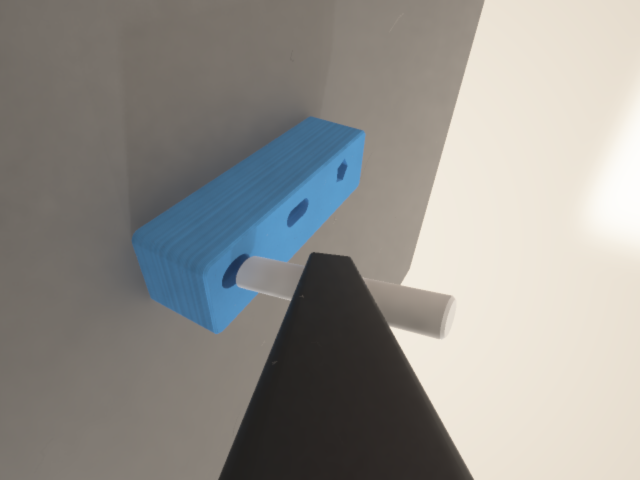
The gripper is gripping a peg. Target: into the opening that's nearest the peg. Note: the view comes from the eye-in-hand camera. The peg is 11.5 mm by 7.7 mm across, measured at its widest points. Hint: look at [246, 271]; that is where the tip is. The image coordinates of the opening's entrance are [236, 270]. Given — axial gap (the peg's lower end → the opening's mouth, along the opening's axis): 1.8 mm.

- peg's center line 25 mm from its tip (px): [317, 287]
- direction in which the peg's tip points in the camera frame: [-0.85, -0.13, 0.51]
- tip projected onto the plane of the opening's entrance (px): [242, 269]
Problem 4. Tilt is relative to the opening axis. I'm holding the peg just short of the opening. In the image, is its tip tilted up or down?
Down
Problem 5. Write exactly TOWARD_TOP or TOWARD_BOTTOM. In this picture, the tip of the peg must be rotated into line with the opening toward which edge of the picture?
TOWARD_TOP
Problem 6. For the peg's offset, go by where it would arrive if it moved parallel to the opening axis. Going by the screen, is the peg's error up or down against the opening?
The error is up on the screen.
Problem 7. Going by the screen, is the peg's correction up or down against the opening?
The correction is down on the screen.
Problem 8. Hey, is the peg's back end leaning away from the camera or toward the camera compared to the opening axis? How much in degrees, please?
13° toward
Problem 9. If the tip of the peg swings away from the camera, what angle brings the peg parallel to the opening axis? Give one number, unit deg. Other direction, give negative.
-13
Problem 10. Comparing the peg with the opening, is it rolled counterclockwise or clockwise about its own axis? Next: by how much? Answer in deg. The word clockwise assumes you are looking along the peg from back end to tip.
5° counterclockwise
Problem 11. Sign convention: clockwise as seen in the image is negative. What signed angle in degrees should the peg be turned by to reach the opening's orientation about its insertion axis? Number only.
-5
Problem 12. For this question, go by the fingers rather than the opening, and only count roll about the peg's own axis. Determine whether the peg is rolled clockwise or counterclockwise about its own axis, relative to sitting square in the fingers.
counterclockwise
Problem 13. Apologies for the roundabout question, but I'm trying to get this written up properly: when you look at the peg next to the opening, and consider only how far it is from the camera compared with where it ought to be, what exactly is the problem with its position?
It's too far from the camera
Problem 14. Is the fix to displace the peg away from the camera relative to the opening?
No
